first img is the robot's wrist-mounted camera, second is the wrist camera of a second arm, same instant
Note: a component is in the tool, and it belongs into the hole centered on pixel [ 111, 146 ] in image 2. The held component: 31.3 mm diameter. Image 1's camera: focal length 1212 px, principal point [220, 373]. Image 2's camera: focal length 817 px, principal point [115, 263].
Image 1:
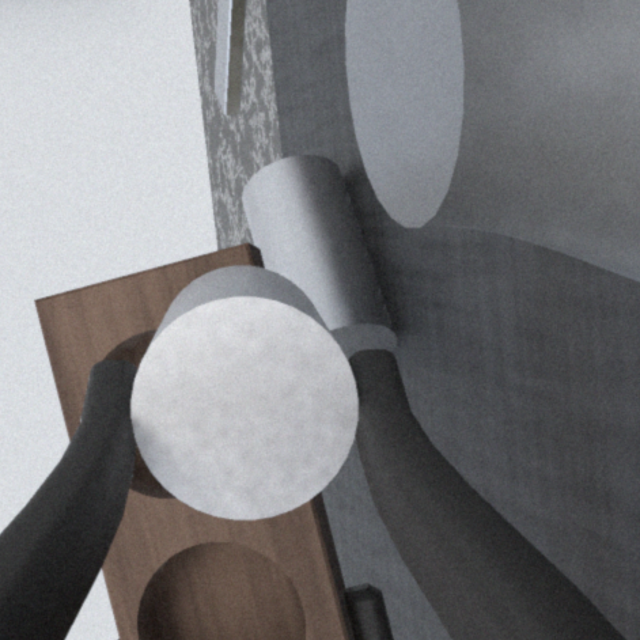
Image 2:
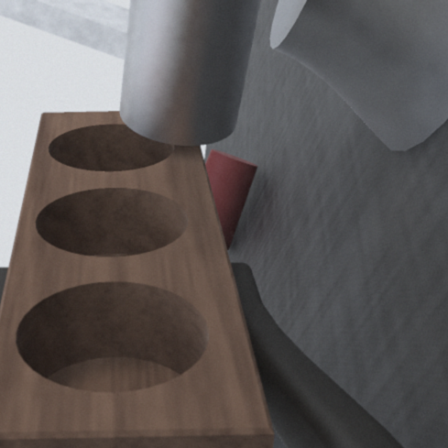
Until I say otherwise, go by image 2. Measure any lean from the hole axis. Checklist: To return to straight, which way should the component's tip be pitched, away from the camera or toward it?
The tip should be pitched 9° toward the camera.
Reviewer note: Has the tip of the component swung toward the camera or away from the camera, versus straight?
The tip has swung 9° away from the camera.
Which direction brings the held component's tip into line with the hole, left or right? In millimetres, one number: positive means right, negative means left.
-17
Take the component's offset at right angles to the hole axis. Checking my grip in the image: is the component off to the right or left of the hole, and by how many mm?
Right, 17 mm
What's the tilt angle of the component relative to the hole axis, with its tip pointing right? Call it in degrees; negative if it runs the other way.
-6
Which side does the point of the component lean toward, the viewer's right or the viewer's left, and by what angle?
The viewer's left, 6°
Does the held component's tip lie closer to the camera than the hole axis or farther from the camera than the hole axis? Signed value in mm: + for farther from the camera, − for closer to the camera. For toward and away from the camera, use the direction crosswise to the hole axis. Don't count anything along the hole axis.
9
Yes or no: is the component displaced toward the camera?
No
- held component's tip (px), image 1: [242, 349]
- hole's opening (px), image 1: [167, 413]
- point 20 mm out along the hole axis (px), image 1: [145, 421]
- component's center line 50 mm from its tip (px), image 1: [244, 397]
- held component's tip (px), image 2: [177, 115]
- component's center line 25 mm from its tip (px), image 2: [191, 25]
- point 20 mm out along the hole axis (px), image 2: [109, 70]
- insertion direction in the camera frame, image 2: [0.02, 0.87, 0.50]
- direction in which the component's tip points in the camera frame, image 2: [-0.08, 0.78, 0.62]
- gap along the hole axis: 5 mm
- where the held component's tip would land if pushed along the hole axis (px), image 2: [177, 133]
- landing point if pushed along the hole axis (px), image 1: [245, 349]
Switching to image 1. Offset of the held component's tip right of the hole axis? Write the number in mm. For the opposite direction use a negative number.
15
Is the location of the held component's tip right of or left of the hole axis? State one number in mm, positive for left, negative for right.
-15
